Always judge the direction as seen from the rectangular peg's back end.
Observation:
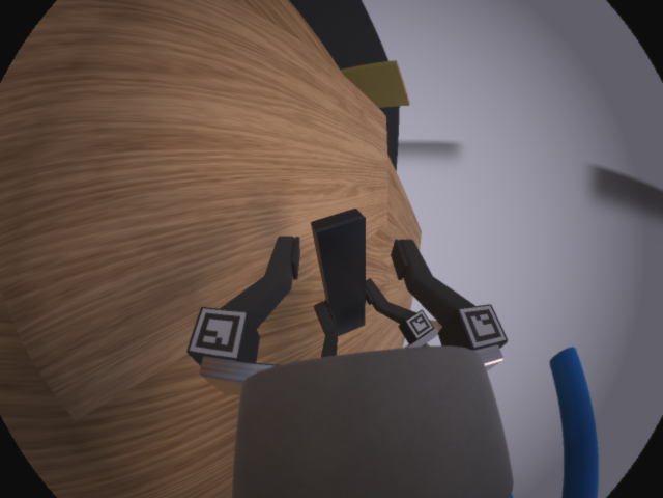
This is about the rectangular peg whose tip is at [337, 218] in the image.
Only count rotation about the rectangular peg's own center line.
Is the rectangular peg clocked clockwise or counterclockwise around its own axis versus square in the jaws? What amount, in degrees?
5° counterclockwise

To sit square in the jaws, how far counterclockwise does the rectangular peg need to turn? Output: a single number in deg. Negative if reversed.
-5
